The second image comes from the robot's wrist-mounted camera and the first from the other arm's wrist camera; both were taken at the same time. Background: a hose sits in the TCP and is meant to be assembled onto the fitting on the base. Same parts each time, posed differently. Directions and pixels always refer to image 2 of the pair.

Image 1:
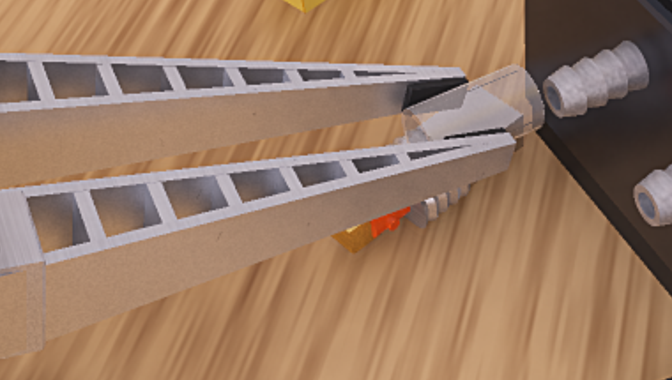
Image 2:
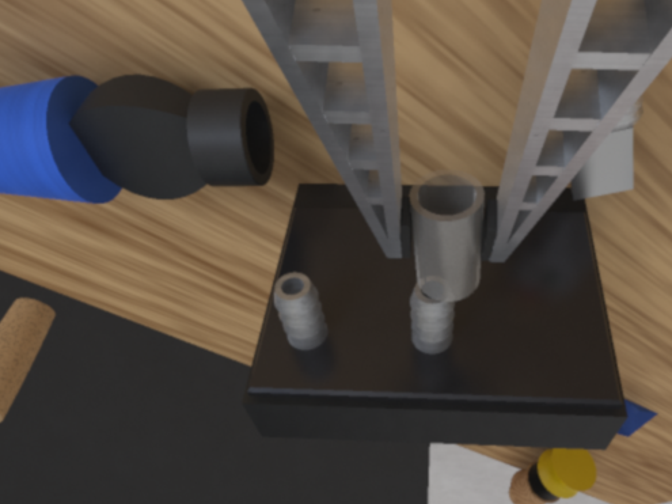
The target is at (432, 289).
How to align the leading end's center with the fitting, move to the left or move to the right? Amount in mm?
Left, 4.0 mm
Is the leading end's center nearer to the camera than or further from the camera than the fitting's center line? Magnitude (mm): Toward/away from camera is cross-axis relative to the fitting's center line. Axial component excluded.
Further, 0.2 mm
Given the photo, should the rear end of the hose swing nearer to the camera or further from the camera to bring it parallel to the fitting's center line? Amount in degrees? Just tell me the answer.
Further, 1.1°
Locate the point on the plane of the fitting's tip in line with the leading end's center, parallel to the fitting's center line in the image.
(447, 289)

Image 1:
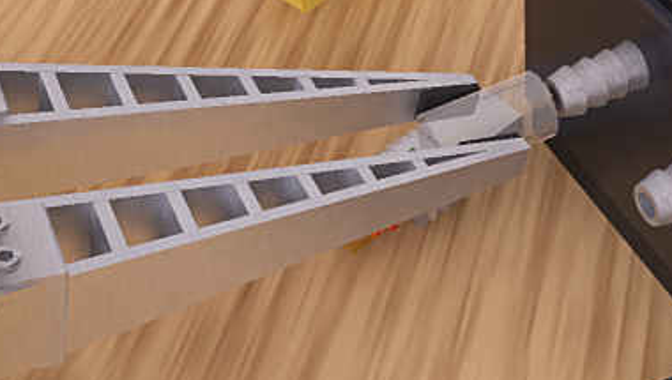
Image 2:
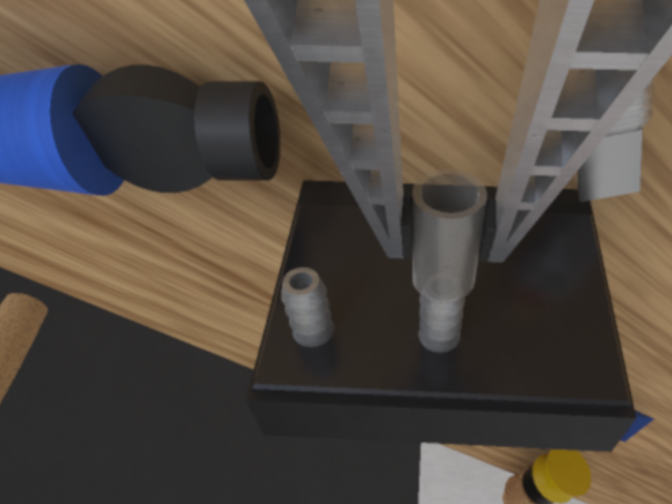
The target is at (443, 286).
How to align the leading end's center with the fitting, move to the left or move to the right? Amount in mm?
0.0 mm
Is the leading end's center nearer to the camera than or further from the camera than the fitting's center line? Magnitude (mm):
0.0 mm
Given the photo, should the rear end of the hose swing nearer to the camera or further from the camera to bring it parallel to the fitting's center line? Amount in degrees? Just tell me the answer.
0.0°
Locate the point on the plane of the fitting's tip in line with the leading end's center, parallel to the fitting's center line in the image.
(443, 286)

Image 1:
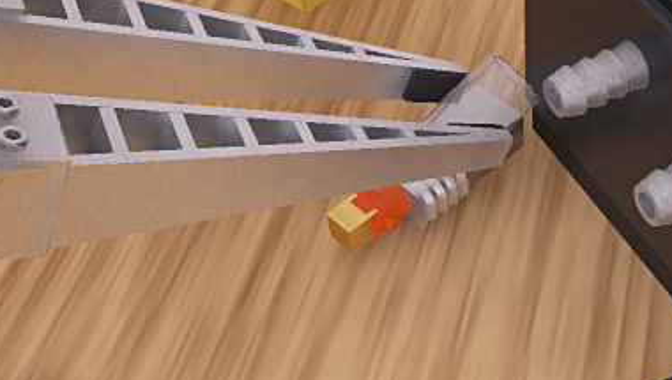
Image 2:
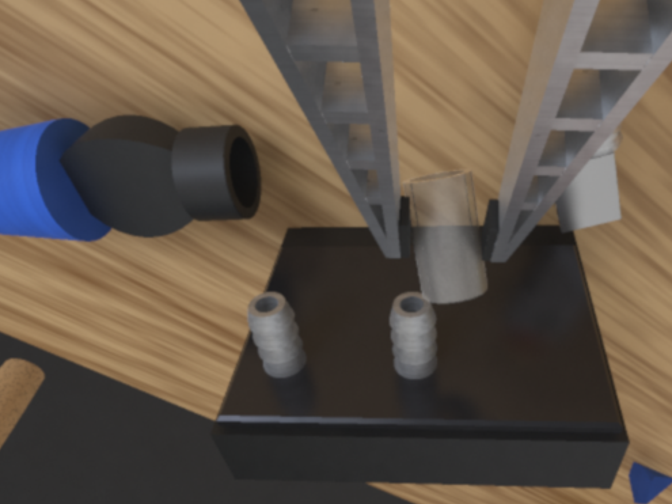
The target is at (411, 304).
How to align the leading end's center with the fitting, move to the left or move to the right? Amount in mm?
Left, 10.8 mm
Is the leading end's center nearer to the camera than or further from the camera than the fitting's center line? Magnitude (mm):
Nearer, 0.5 mm
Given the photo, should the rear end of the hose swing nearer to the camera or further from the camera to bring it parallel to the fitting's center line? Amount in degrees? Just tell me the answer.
Nearer, 24.5°
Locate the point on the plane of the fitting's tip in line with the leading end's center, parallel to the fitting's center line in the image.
(455, 304)

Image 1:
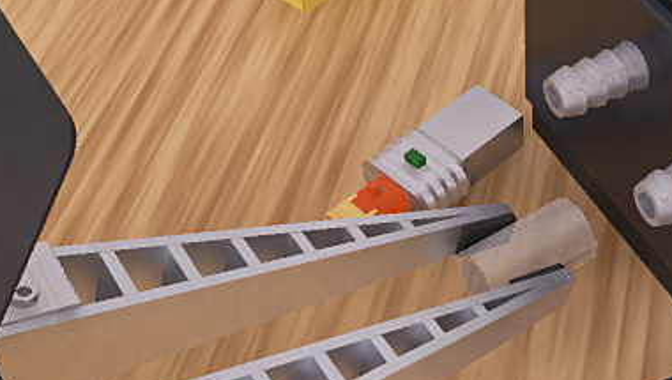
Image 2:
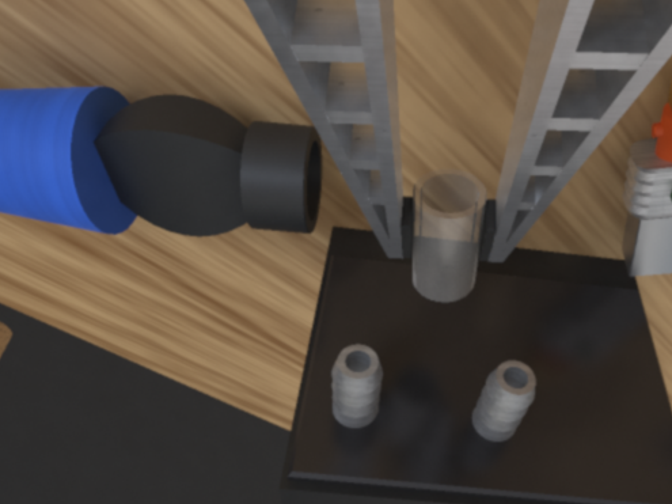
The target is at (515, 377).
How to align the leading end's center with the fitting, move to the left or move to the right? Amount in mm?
Right, 24.4 mm
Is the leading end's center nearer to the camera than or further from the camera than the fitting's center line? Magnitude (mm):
Further, 18.3 mm
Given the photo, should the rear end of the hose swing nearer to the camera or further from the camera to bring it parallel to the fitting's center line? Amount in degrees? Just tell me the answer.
Further, 3.4°
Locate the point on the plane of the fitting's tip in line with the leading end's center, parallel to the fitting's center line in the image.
(440, 290)

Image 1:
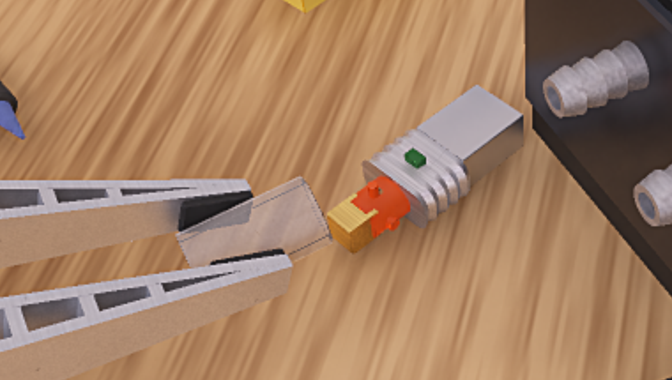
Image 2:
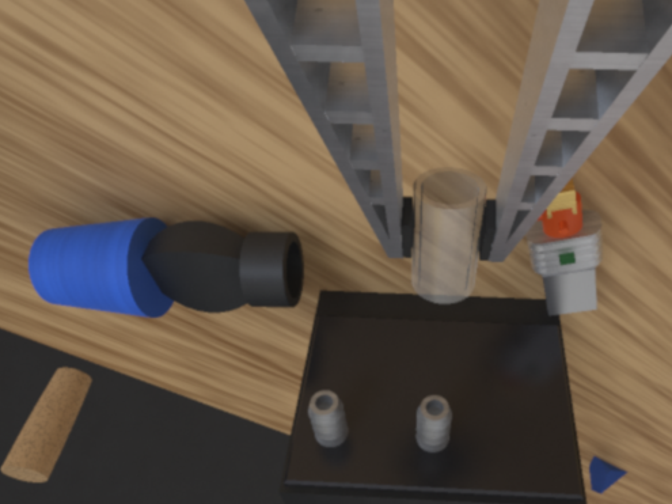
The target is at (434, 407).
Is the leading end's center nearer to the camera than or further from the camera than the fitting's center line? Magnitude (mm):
Further, 3.9 mm
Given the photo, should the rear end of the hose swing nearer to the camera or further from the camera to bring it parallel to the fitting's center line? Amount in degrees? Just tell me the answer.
Nearer, 5.0°
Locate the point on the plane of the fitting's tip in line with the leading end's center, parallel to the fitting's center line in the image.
(435, 397)

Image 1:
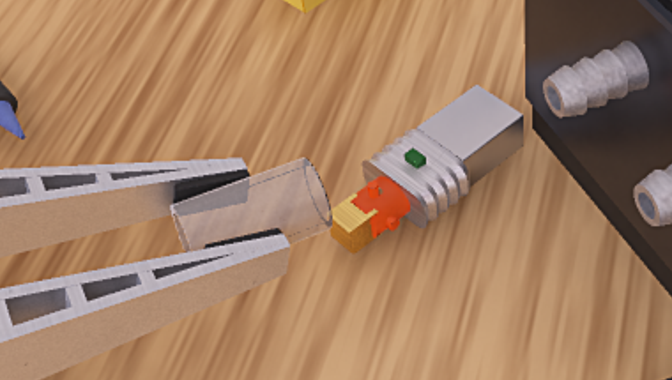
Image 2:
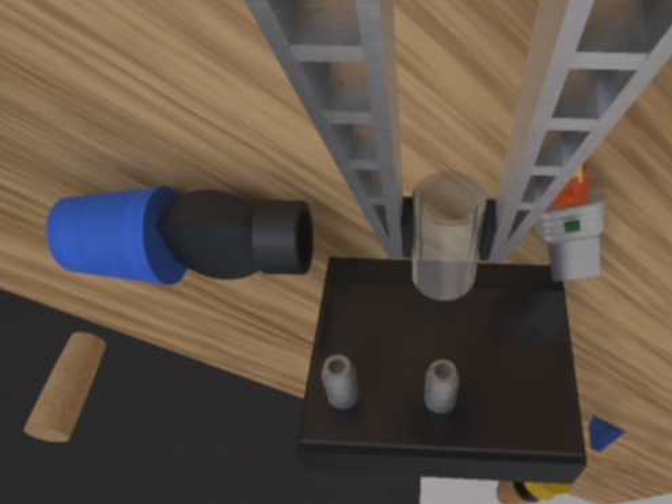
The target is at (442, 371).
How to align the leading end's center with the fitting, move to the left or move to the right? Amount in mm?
Right, 2.1 mm
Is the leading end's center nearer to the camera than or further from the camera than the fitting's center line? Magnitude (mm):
Nearer, 3.7 mm
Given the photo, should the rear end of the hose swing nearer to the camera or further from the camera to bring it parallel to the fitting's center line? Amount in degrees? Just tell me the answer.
Further, 2.8°
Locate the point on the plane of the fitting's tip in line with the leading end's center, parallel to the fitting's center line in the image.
(435, 380)
